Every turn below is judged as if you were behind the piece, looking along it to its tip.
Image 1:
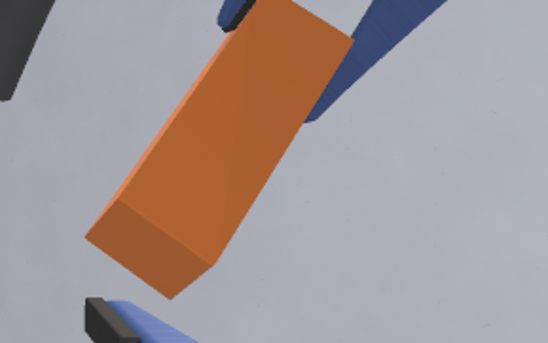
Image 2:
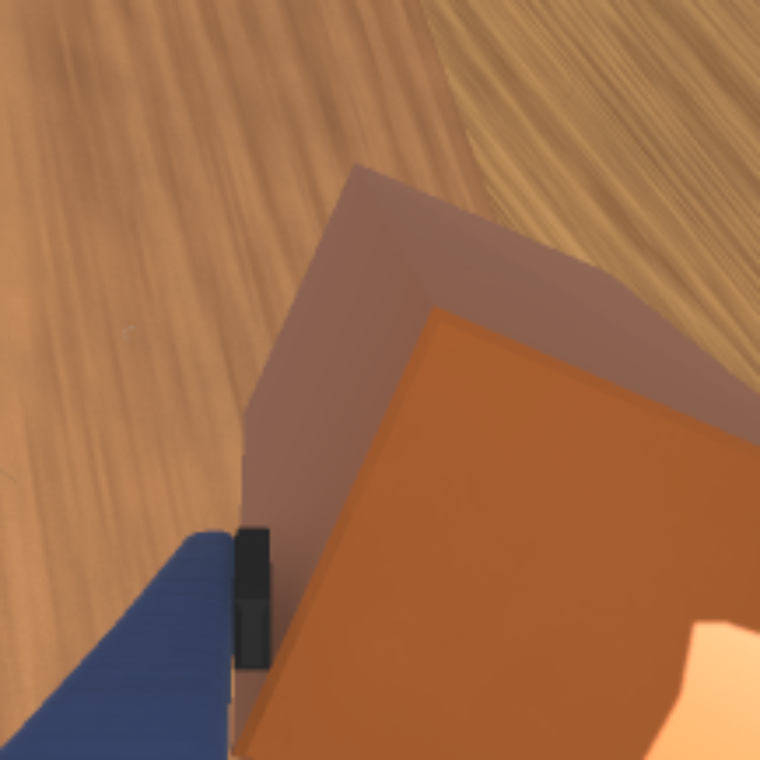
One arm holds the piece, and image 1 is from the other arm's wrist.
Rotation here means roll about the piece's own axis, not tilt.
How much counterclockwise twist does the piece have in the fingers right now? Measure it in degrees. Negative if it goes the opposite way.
-23
